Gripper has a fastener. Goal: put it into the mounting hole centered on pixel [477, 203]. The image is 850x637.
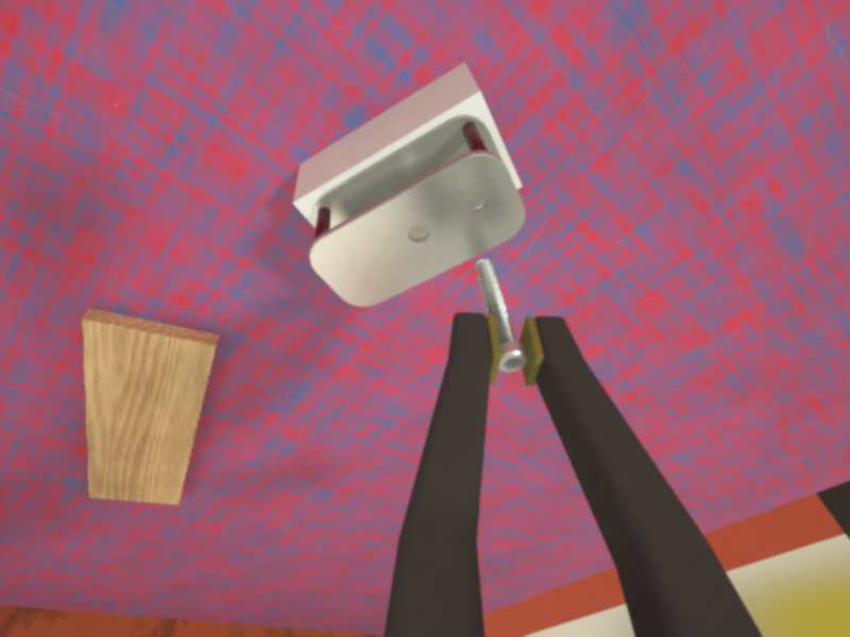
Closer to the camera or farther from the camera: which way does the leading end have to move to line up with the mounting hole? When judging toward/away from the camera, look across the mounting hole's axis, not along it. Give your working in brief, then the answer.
Leading end at [483, 265], mounting hole at [477, 203]
Gap along the axis ≈ 3.1 mm
Pushed straight in, it lands at [481, 259]
Its miss has a component of 54.7 px farther from the camera
Scale that way ≈ 2.48 px/mm
Offset = 54.7 / 2.48 = 22.1 mm
Answer: Closer
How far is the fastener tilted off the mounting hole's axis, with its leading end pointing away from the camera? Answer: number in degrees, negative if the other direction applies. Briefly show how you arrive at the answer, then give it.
Leading end at [483, 265]
30 mm back along its center line: [503, 331]
If it were straight, that would be at [503, 328]
The difference has a component of 2.6 px farther from the camera
At about 2.25 px/mm, that's 2.6 / 2.25 = 1.2 mm
Its rear end leans asin(1.2 / 30) = 2° that way, so its leading end points closer to the camera
Answer: -2
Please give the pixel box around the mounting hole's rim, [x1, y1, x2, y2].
[466, 193, 488, 212]
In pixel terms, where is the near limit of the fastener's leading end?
[481, 259]
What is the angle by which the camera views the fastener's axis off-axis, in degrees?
43°
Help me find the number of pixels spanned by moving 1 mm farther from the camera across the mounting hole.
2.8
